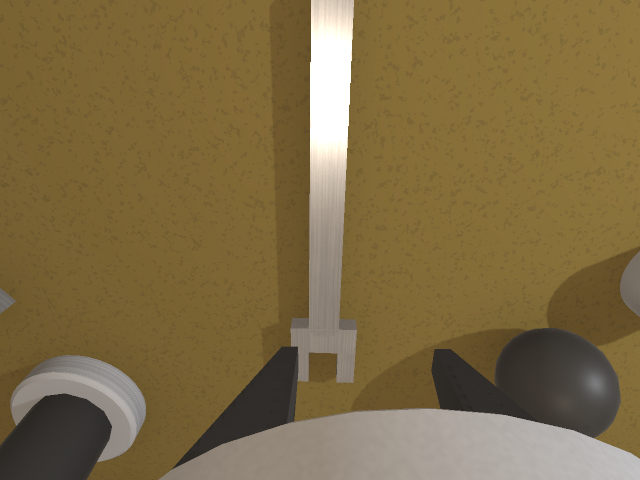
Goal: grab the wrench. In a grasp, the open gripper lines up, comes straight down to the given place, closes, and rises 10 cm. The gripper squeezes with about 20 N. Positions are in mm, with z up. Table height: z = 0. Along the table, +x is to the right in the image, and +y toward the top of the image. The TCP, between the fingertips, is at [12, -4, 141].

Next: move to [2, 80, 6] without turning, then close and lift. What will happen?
It swings in the fingers, since they grip too far from its center of mass.

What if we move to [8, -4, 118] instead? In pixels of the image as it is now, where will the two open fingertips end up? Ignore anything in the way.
[292, 306] and [403, 308]

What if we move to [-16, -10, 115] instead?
[220, 317] and [327, 318]

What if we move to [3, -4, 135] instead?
[267, 341] and [394, 343]

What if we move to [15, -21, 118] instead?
[313, 348] and [419, 350]
